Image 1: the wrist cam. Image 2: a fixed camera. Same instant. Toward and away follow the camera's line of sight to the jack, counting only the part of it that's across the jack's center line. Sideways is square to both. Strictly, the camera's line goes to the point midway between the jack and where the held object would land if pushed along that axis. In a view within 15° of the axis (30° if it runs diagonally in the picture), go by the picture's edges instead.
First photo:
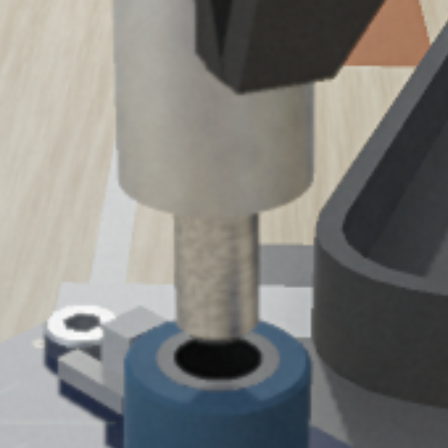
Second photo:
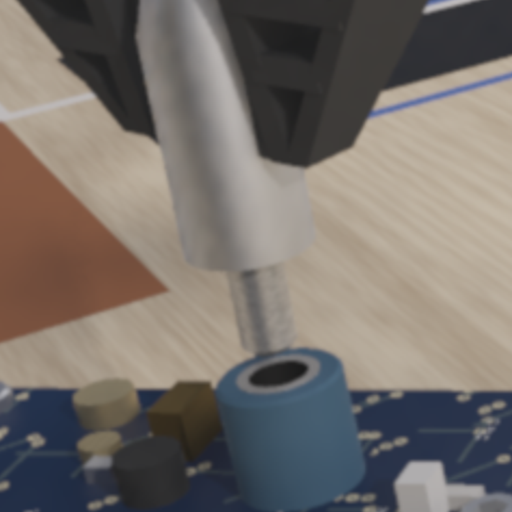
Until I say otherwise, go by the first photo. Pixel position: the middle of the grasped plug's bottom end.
(217, 329)
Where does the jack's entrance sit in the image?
(218, 357)
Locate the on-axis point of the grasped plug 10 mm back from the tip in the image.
(216, 189)
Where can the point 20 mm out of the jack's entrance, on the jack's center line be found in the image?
(222, 77)
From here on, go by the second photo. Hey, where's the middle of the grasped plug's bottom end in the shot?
(270, 347)
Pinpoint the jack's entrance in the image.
(278, 374)
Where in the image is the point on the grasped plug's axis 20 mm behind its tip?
(232, 157)
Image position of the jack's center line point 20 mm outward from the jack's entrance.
(234, 186)
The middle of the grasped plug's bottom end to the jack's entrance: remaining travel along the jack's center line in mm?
2.6 mm
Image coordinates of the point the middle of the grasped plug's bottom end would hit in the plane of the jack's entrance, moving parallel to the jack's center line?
(276, 371)
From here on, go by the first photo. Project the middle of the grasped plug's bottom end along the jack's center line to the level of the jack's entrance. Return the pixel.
(217, 364)
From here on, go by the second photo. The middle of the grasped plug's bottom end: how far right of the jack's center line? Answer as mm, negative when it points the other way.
-0.1
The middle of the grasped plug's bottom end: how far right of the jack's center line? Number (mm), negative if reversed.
-0.1
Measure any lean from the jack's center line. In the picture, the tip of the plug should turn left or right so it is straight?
right
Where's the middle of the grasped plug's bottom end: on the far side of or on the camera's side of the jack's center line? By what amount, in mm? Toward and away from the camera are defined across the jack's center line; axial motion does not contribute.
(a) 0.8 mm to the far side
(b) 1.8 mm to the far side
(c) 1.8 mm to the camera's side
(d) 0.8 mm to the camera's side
a
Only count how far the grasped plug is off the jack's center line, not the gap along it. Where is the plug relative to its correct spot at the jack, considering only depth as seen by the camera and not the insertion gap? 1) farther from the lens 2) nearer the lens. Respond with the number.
1
